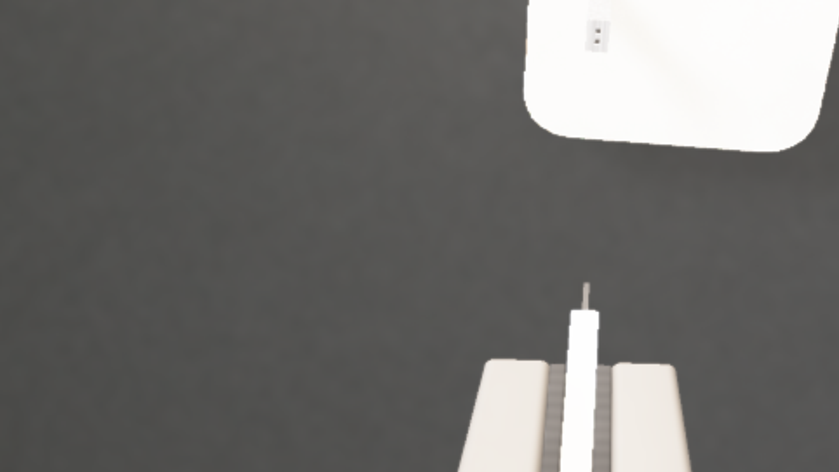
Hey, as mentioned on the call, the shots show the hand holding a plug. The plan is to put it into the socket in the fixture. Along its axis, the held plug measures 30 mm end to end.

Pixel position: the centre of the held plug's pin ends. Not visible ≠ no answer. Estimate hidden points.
(586,291)
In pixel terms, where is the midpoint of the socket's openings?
(597,36)
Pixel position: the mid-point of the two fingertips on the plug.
(579,398)
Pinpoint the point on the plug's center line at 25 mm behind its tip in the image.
(576,453)
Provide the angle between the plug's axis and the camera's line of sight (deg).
49.0 degrees
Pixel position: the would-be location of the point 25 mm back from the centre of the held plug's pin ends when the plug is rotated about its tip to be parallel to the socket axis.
(579,434)
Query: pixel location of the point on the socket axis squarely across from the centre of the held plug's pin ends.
(586,293)
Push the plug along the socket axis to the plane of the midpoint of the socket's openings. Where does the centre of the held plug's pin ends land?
(597,34)
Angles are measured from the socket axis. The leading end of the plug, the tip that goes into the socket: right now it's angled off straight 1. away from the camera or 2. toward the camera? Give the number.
2
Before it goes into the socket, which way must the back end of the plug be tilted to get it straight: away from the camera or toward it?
The back end must be tilted 8.1° toward the camera.
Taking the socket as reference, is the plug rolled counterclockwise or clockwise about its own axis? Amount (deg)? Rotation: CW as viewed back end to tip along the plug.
Can't tell exactly from this view: probably between 21.0 degrees clockwise and 9.0 degrees counterclockwise. A closer look or another angle would help.
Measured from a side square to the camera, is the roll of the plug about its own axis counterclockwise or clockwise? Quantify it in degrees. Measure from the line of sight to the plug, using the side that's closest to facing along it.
Hard to tell from this view: probably between 20.0 degrees clockwise and 9.0 degrees counterclockwise. A closer look or another angle would help.
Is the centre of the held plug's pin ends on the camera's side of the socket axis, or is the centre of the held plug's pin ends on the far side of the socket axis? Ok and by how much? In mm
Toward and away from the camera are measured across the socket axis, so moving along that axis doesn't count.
camera's side, 0.5 mm
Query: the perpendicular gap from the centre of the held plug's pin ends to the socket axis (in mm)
0.5 mm
